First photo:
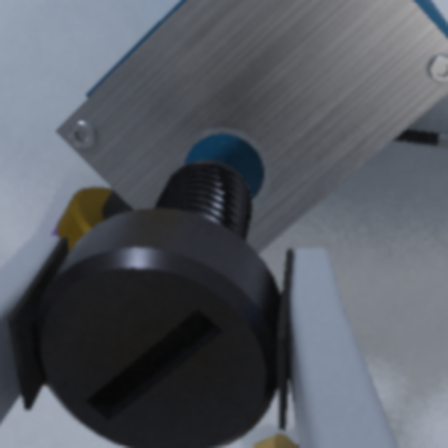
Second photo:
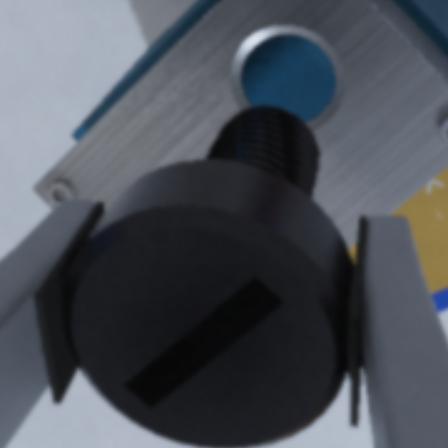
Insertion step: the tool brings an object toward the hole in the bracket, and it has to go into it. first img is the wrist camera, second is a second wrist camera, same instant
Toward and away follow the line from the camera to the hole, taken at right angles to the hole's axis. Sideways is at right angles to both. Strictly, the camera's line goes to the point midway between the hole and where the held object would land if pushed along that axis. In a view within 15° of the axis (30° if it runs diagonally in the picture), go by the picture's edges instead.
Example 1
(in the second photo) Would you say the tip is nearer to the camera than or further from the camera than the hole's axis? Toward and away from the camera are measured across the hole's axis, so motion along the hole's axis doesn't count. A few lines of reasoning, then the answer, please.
The second photo: tip at (268, 152), hole at (287, 81)
The first photo: tip at (208, 200), hole at (223, 173)
Let g be the gap along the axis, d the offset away from the second photo's camera, and s the offset to the right in the second photo
s ≈ 1.3 mm
In the second photo it looks 13.6 mm out along the axis: 0.34 g + 0.94 d - 0.01 s = 13.6
In the first photo it looks 6.5 mm out along the axis: 0.38 g - 0.92 d - 0.03 s = 6.5
Solving: g = 27.9 mm, d = 4.4 mm
=> further
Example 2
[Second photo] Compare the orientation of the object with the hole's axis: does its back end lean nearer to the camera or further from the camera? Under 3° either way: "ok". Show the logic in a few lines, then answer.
Tip at (268, 152)
50 mm back along its center line: (219, 290)
If it were straight, that would be at (219, 290)
The difference has a component of 0.0 px further from the camera
At about 5.99 px/mm, that's 0.0 / 5.99 = 0.0 mm
Its back end leans asin(0.0 / 50) = 0° that way
=> ok
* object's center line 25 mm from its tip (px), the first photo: (190, 251)
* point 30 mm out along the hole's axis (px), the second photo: (267, 133)
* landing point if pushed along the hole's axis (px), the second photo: (286, 102)
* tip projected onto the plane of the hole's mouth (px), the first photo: (224, 156)
